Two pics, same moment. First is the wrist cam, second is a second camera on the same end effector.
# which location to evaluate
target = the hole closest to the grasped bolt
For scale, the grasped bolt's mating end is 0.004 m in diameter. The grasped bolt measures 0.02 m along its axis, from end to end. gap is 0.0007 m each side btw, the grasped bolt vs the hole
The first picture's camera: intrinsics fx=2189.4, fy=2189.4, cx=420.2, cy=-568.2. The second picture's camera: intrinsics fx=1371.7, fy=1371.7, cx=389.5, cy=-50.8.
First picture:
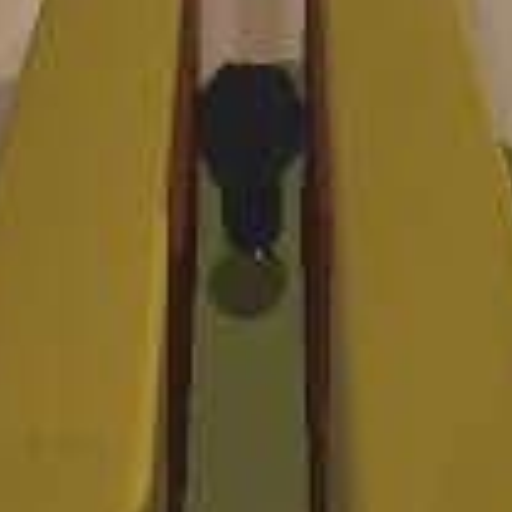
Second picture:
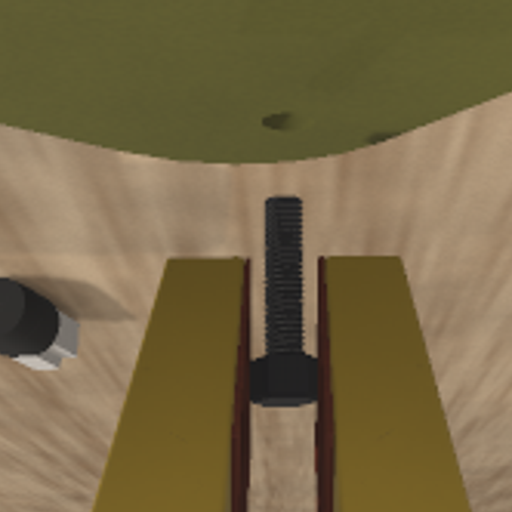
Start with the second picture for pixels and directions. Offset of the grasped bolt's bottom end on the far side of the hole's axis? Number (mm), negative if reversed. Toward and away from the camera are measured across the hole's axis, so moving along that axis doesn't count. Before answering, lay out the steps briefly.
The second picture: tip at (283, 200), hole at (288, 122)
The first picture: tip at (253, 227), hole at (246, 278)
Let g be the gap along the axis, d the offset away from the second picture's camera, and s the offset to the right in the second picture
s ≈ -0.4 mm
In the second picture it looks 7.9 mm out along the axis: 0.94 g + 0.33 d = 7.9
In the first picture it looks 3.1 mm out along the axis: 0.32 g + 0.95 d = 3.1
Solving: g = 8.2 mm, d = 0.5 mm
So: 0.5
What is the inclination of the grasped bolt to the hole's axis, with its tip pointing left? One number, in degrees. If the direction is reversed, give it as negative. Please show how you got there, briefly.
Tip at (283, 200)
10 mm back along its center line: (284, 300)
If it were straight, that would be at (282, 300)
The difference has a component of 2.1 px right
At about 10.3 px/mm, that's 2.1 / 10.3 = 0.2 mm
Its tail end leans asin(0.2 / 10) = 1° that way, so its tip points left
So: 1
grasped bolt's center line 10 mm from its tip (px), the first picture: (250, 171)
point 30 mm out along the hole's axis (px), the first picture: (248, 99)
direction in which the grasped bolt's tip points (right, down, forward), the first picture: [-0.04, 0.63, 0.78]
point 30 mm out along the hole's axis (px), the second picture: (284, 427)
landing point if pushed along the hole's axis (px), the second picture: (284, 123)
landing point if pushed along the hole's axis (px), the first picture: (252, 270)
